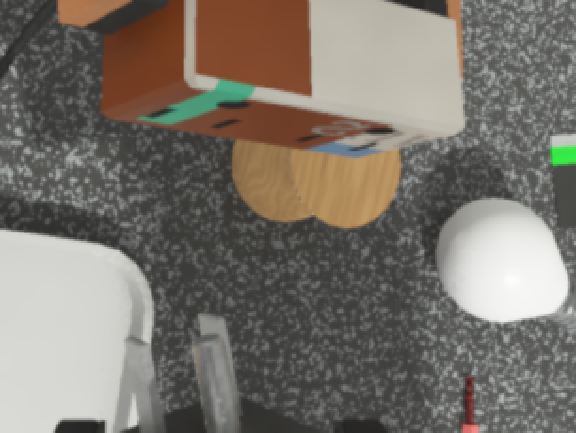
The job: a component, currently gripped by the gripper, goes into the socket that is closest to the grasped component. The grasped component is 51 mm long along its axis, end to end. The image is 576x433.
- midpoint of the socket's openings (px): (211, 112)
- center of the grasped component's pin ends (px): (188, 331)
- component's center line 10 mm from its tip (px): (201, 399)
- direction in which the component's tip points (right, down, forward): [-0.19, -0.98, 0.07]
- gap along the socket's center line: 32.6 mm
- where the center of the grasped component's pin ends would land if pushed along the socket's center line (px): (191, 115)
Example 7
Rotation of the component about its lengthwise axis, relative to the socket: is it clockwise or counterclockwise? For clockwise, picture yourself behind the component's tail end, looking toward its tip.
counterclockwise
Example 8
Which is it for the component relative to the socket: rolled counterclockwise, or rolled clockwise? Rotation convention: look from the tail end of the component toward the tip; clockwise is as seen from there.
counterclockwise
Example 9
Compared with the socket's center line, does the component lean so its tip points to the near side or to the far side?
near side
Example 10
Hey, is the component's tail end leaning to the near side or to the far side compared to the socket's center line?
far side
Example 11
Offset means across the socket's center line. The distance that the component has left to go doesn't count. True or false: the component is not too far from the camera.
False
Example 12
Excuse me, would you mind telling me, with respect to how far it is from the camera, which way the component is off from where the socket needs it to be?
Too far from the camera
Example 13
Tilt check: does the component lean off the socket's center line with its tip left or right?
left
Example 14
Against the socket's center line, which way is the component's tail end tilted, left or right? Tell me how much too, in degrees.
right, 11°
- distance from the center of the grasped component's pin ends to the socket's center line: 3.9 mm
